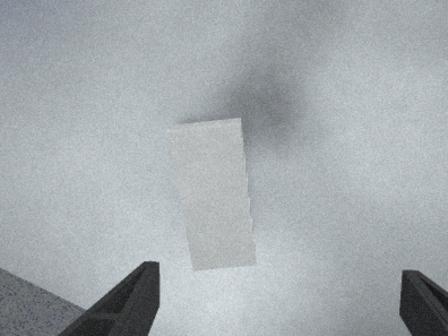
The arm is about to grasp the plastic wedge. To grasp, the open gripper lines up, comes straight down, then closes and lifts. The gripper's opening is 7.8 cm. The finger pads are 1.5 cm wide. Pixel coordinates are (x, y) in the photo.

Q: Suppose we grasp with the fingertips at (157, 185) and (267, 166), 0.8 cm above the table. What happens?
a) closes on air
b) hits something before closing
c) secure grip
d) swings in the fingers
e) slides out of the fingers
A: c
